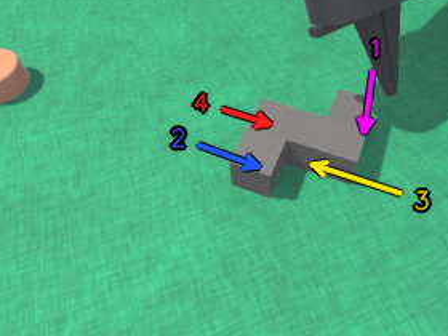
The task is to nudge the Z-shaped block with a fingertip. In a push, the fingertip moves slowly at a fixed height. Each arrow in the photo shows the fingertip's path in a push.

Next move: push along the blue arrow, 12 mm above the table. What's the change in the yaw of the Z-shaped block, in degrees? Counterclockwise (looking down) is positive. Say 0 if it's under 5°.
10
